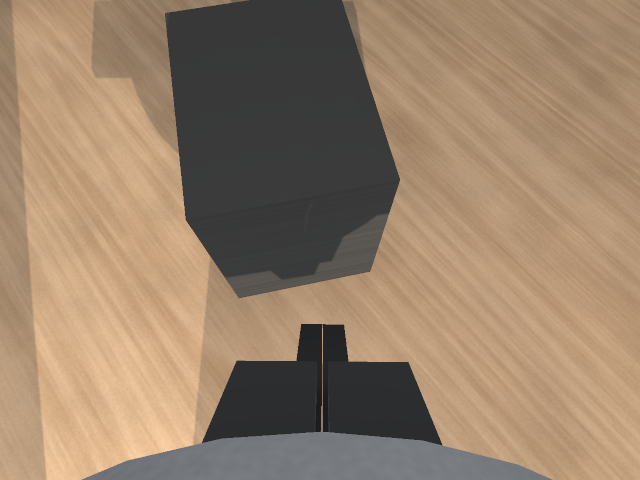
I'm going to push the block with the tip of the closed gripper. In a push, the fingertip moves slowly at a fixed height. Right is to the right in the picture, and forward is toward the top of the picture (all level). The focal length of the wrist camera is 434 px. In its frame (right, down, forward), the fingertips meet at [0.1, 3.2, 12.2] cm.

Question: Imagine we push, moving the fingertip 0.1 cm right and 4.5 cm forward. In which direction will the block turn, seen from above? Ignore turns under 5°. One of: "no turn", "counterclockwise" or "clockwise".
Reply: counterclockwise
